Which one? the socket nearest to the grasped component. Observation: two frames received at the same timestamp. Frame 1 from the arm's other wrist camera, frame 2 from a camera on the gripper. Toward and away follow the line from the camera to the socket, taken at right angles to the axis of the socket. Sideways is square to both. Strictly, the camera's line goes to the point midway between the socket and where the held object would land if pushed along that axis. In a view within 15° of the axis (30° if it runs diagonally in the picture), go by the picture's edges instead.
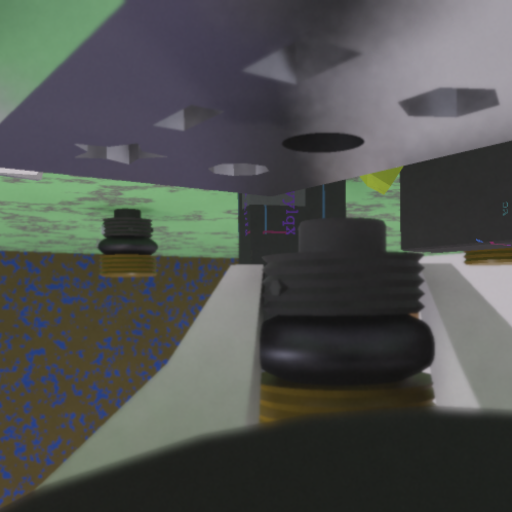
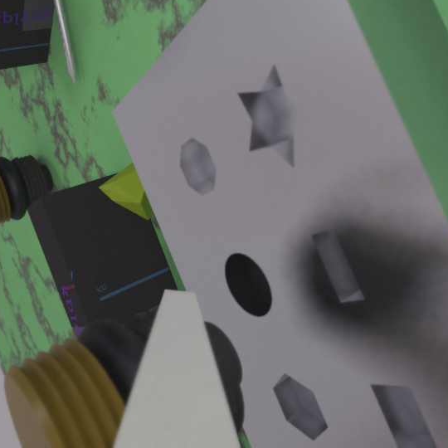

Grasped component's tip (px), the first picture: (342, 222)
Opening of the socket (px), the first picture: (323, 143)
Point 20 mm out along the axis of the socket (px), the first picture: (324, 252)
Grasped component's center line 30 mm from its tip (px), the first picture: (343, 399)
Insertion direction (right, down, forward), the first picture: [-0.01, -1.00, -0.02]
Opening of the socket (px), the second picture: (247, 284)
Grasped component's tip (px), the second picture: (217, 354)
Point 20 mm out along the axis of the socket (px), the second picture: (174, 323)
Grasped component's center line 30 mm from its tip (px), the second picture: (81, 437)
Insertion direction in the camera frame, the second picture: [0.79, -0.29, 0.54]
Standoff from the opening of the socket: 15.6 mm
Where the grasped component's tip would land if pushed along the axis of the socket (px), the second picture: (272, 321)
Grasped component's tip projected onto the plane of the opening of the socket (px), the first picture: (340, 129)
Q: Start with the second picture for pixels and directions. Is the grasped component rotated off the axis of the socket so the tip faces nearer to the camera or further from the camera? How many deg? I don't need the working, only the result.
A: 0°
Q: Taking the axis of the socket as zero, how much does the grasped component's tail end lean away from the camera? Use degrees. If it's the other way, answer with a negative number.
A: 0
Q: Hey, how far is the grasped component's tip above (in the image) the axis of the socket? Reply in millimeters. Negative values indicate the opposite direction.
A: -9.4
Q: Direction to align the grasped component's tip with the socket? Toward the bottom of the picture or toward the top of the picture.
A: Up
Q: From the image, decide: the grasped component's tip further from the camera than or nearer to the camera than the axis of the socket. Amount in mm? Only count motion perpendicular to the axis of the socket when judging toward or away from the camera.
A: Nearer, 1.6 mm
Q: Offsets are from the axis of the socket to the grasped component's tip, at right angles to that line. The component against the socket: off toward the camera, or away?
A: toward the camera
